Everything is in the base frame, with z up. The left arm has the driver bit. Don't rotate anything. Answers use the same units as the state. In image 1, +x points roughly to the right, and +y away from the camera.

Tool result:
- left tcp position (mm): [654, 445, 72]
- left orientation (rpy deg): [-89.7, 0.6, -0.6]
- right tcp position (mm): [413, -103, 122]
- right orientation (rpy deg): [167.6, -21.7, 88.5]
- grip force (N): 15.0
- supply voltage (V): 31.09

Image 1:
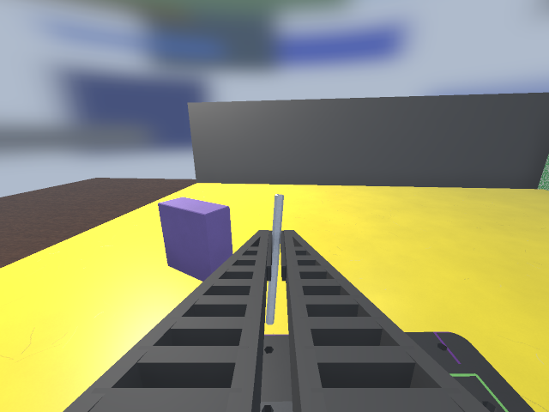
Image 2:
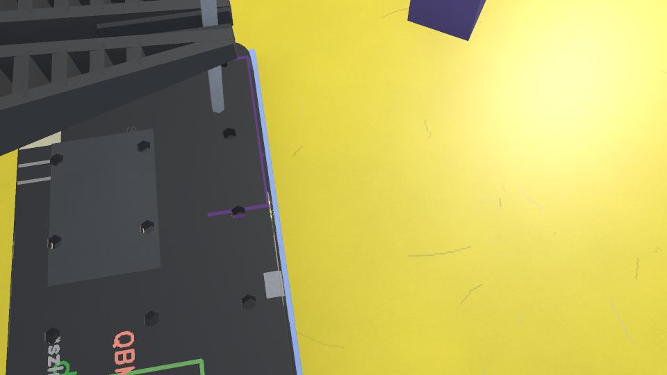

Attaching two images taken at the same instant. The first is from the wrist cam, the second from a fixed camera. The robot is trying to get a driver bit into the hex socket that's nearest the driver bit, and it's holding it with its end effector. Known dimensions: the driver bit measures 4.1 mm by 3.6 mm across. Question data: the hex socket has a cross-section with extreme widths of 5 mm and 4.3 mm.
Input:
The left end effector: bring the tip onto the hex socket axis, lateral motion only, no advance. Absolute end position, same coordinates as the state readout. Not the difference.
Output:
[653, 446, 72]
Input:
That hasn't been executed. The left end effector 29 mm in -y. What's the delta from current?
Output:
[0, -29, 0]
